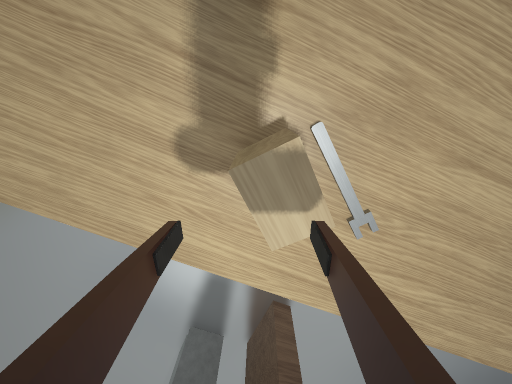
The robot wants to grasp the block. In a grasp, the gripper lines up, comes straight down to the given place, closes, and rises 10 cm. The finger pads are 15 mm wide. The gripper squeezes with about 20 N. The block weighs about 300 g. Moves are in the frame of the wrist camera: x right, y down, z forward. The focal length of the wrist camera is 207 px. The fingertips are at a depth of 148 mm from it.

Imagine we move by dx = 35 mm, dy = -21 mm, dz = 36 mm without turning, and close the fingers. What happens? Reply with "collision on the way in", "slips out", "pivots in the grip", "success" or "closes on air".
success

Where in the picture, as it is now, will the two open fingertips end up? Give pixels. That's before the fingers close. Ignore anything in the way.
(235, 198) and (339, 198)

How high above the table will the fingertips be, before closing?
83 mm

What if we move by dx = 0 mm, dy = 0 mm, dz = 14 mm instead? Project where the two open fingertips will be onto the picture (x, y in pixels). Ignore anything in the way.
(188, 226) and (305, 226)

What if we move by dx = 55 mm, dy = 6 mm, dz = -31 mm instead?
(258, 249) and (422, 250)
